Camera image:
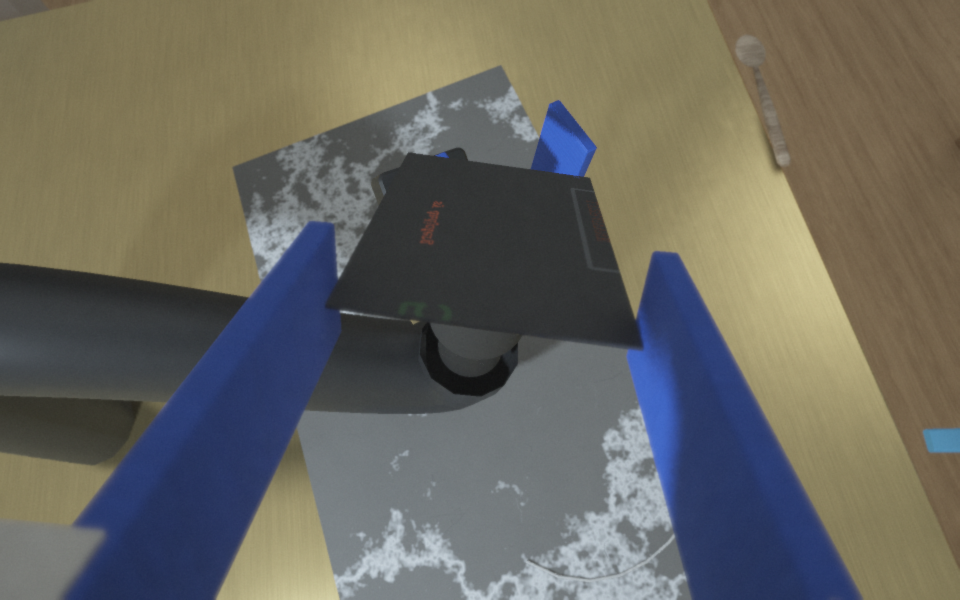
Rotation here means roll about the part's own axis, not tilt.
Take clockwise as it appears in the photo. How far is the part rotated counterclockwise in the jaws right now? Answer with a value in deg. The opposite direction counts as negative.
-3.1

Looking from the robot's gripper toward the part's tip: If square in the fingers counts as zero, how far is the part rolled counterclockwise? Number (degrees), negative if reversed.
-3.1

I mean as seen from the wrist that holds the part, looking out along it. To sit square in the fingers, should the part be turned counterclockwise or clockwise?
Counterclockwise

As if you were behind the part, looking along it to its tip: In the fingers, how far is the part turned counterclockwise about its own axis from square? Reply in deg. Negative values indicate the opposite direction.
-3.1

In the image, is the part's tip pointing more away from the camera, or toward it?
Away
